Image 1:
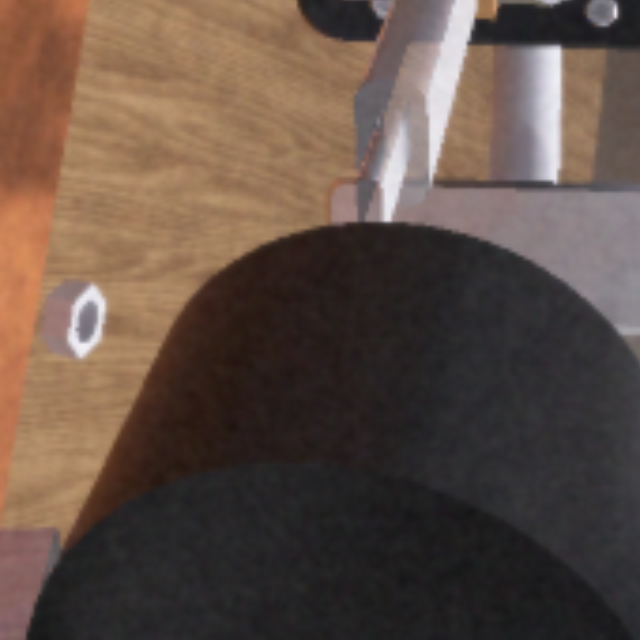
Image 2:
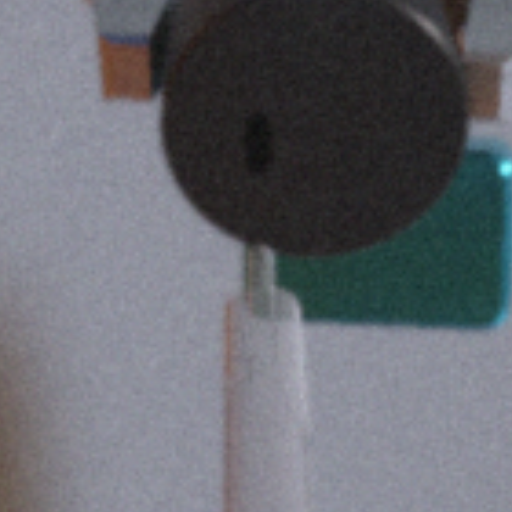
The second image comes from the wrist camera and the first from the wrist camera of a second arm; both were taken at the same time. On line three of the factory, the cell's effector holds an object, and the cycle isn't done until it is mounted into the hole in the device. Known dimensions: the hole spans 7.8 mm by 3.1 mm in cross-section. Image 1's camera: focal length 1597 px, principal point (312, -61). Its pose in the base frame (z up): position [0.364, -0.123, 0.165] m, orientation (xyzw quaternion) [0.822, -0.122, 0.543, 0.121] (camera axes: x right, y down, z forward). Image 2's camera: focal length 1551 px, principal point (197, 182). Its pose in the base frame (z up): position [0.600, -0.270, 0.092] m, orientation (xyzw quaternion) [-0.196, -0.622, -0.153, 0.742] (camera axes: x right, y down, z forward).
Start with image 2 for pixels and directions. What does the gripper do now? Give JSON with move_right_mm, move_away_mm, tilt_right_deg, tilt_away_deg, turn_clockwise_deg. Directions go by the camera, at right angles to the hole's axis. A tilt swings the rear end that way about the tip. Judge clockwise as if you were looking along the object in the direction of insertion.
{"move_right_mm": 0.2, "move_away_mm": -0.2, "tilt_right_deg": 0, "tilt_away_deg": 0, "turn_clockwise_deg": 0}
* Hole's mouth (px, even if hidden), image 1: (307, 419)
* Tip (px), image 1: (369, 213)
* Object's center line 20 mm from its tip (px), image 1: (403, 108)
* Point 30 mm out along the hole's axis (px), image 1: (376, 201)
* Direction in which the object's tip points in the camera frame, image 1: [-0.19, 0.34, -0.92]
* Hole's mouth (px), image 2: (258, 143)
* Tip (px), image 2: (260, 273)
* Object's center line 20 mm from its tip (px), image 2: (264, 396)
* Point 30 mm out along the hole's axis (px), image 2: (263, 284)
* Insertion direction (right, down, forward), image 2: [0.02, -0.48, 0.88]
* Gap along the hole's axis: 28 mm
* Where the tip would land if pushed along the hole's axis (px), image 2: (256, 144)
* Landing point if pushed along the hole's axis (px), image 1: (304, 416)

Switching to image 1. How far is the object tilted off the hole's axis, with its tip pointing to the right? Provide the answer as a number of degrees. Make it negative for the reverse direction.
0
